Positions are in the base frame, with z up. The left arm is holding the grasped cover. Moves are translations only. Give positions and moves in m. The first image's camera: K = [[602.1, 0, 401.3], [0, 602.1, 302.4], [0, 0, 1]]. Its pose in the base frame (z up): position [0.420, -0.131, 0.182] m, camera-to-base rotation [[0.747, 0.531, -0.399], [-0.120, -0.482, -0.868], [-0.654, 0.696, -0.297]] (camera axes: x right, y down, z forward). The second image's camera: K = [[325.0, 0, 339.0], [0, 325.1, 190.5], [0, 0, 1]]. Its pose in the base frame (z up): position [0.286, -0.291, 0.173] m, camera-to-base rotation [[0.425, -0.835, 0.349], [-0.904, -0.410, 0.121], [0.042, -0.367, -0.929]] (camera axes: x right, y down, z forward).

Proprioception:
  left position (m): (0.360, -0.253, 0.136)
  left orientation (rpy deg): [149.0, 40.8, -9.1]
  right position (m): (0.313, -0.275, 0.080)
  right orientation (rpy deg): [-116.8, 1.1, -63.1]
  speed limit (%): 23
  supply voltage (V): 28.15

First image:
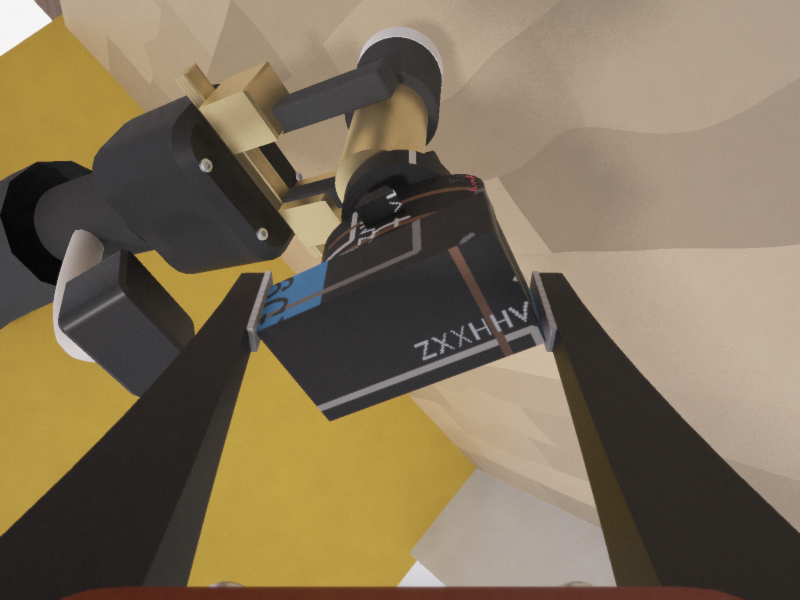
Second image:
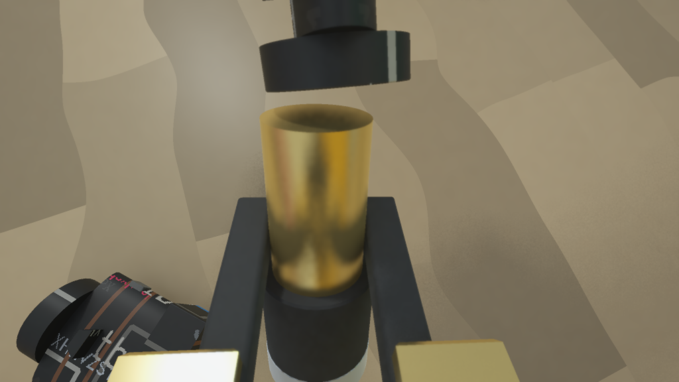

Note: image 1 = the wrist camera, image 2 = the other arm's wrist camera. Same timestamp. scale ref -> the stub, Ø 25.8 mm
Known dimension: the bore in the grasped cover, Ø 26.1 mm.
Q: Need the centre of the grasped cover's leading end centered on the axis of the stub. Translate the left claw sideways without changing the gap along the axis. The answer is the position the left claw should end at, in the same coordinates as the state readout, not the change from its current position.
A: (0.354, -0.251, 0.140)
